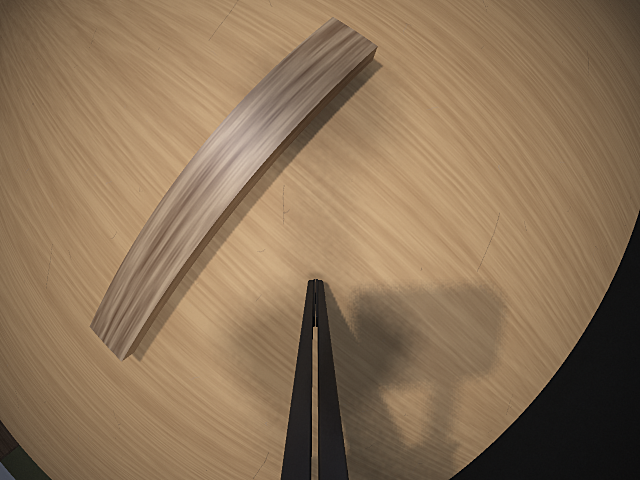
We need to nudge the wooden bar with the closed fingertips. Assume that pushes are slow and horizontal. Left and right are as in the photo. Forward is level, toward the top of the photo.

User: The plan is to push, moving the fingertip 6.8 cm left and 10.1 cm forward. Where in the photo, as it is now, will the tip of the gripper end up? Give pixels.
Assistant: [190, 94]

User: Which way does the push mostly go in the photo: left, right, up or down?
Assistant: up

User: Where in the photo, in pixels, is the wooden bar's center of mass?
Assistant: [207, 191]

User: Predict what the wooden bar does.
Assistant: It slides, and turns counterclockwise by about 30° (seen from above).

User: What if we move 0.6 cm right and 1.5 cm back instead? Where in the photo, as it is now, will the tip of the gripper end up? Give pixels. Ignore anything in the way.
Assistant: [326, 313]

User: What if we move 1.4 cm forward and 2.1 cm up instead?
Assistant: [315, 262]

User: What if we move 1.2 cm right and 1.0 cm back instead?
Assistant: [340, 304]

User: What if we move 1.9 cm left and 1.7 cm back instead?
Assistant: [278, 316]

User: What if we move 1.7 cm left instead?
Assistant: [280, 284]

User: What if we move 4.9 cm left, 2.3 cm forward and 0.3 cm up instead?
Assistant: [215, 237]
